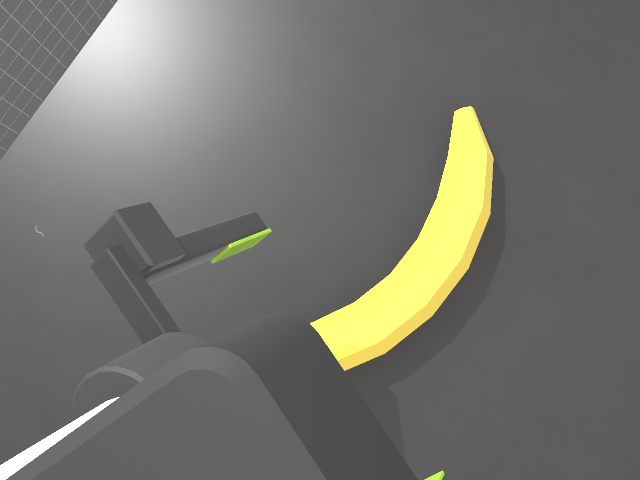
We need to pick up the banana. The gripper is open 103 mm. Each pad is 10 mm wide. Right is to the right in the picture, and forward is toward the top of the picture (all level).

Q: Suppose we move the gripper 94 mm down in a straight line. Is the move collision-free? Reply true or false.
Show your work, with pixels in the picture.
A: Path of the gripper's tip: [345, 355] to [338, 342]
Height above the table: 86 mm to -8 mm
After 84 mm, a finger hits the table at [395, 437].
Answer: false
